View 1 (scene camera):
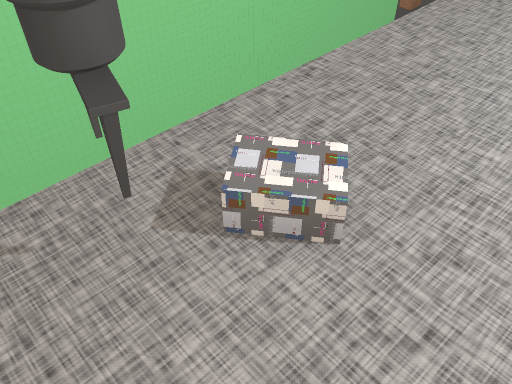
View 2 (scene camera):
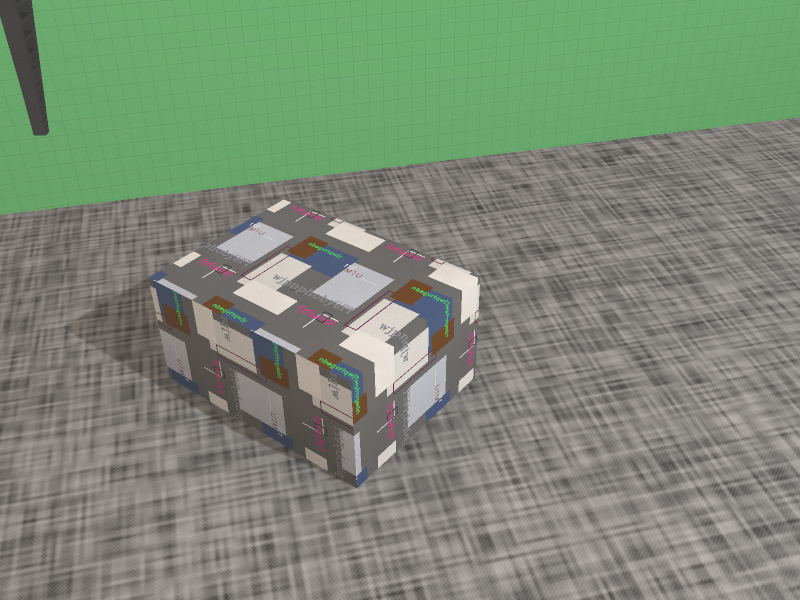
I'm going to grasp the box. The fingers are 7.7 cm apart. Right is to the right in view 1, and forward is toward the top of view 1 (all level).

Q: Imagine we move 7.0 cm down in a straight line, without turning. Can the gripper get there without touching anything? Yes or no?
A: No
